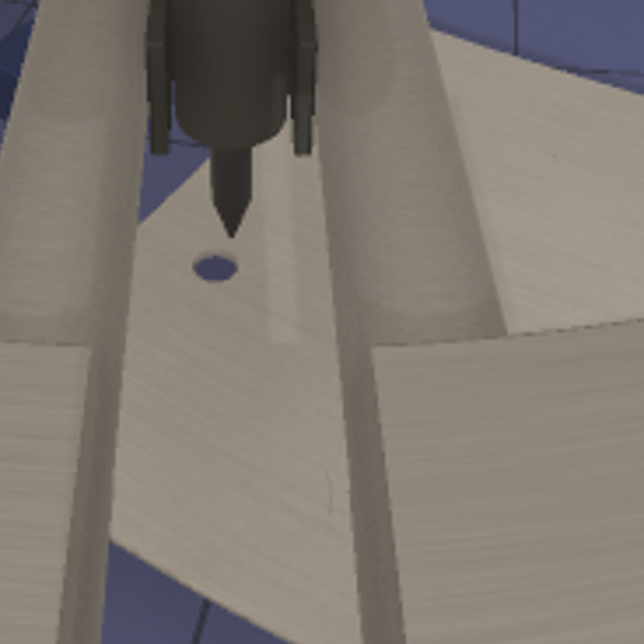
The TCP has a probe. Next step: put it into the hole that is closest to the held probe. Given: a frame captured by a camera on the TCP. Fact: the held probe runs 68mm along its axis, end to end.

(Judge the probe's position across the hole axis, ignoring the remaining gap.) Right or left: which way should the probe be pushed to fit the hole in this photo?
It should be pushed to the left.
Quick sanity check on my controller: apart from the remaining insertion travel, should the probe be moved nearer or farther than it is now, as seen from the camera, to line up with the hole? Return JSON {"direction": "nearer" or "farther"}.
{"direction": "nearer"}
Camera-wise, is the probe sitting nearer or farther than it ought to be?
farther
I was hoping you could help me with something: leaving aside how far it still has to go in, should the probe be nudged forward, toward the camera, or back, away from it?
forward
